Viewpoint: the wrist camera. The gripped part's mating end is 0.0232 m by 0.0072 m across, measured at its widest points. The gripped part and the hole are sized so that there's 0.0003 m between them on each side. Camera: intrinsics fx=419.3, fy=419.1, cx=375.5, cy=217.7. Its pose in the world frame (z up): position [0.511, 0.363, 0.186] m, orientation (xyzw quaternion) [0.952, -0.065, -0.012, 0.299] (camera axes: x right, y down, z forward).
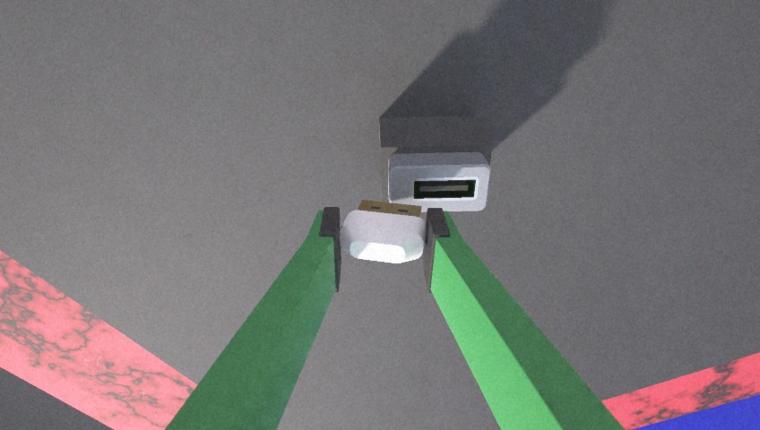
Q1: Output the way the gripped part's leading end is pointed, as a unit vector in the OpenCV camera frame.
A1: [0.19, -0.48, 0.86]
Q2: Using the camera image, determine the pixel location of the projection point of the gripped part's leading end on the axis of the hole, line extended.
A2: (446, 194)
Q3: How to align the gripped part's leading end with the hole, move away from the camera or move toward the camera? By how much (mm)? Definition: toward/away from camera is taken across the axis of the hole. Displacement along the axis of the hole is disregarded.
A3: 1.9 mm toward
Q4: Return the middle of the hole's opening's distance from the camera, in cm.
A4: 16.6 cm
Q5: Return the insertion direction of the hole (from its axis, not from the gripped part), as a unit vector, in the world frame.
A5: [-0.01, -0.07, -1.00]
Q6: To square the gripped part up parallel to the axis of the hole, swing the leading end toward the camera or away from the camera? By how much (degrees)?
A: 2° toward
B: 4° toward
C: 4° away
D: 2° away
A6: B
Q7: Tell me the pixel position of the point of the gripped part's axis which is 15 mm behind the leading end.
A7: (384, 230)
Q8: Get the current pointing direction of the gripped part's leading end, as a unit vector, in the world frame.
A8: [0.19, -0.12, -0.97]
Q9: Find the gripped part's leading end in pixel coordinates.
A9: (391, 210)
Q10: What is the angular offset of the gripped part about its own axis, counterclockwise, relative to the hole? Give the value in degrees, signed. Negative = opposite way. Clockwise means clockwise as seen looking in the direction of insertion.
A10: -2
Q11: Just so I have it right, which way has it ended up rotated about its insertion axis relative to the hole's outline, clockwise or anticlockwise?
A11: Clockwise
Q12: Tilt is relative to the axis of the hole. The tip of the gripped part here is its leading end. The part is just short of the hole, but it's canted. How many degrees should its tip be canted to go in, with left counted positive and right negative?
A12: +11°
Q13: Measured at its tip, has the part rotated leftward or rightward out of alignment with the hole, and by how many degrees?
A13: Rightward, 11°
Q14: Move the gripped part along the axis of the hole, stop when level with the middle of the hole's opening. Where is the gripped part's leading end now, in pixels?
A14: (390, 205)
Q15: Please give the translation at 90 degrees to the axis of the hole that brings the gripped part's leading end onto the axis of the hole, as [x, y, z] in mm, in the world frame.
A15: [21.5, 4.1, -0.5]
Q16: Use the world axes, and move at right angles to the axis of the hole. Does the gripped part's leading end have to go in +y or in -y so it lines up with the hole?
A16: +y
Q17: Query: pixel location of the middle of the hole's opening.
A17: (444, 189)
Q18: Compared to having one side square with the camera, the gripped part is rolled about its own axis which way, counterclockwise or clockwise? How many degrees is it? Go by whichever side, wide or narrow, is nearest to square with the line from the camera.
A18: 15° counterclockwise
